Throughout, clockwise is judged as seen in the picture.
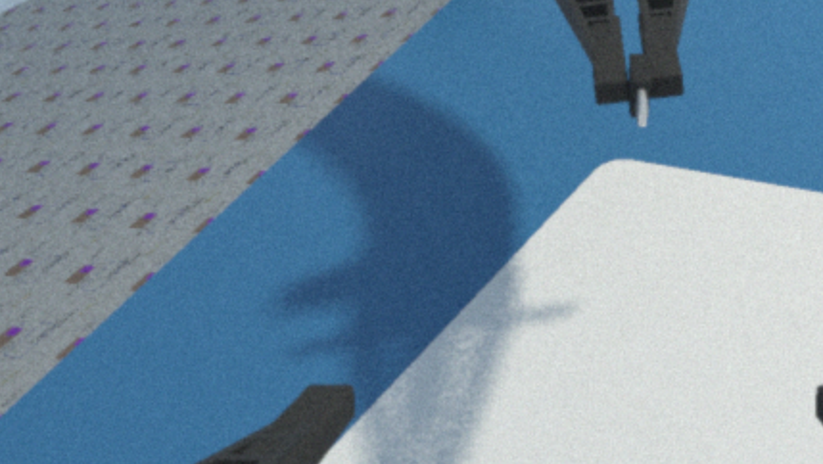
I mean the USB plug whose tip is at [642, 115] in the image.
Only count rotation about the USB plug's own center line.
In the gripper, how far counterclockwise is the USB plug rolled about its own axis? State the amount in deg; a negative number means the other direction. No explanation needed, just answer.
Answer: -8
